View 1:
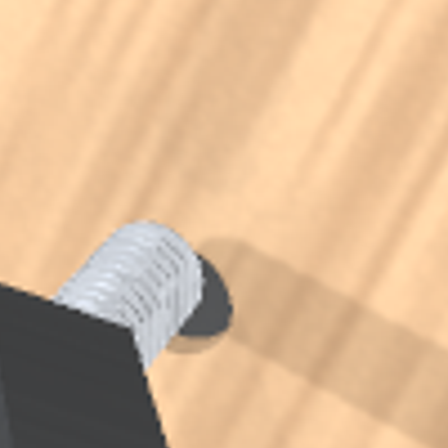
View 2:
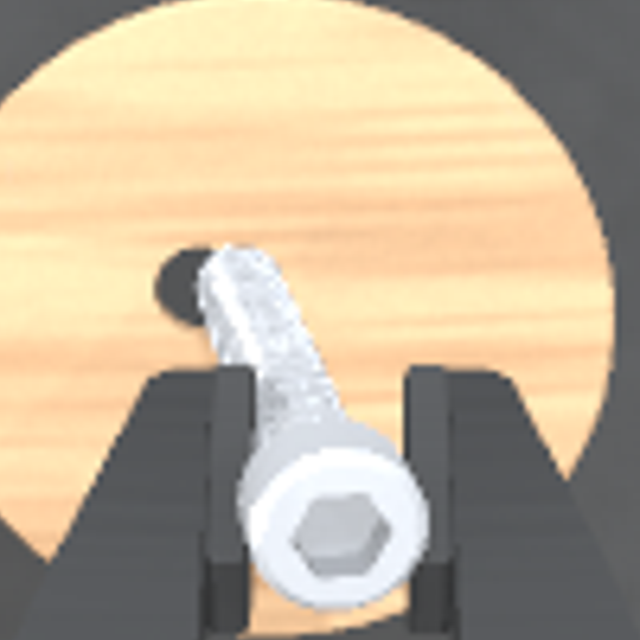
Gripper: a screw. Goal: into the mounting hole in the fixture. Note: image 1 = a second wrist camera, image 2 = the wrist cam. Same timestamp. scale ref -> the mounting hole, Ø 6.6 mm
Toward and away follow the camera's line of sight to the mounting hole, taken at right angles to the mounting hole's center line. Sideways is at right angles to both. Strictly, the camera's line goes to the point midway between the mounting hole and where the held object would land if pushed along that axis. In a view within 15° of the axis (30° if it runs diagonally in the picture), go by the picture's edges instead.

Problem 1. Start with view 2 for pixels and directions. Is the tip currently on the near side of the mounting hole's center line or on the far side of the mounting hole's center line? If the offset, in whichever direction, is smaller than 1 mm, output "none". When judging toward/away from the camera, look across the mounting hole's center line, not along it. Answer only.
near side

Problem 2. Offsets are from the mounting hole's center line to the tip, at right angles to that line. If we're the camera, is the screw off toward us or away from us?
toward us

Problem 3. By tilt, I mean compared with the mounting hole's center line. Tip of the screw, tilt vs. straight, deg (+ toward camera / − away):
-2°

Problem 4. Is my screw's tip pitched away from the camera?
Yes.

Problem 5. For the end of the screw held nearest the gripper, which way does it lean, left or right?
right

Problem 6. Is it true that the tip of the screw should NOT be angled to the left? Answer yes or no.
yes
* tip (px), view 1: [151, 272]
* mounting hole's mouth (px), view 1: [174, 298]
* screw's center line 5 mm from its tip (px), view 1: [121, 307]
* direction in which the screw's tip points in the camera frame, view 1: [0.34, -0.11, 0.93]
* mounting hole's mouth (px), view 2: [201, 291]
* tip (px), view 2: [238, 283]
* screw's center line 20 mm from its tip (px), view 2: [278, 383]
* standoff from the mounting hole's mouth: 3 mm
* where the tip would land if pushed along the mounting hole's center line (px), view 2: [239, 270]
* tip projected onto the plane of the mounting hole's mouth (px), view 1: [170, 246]
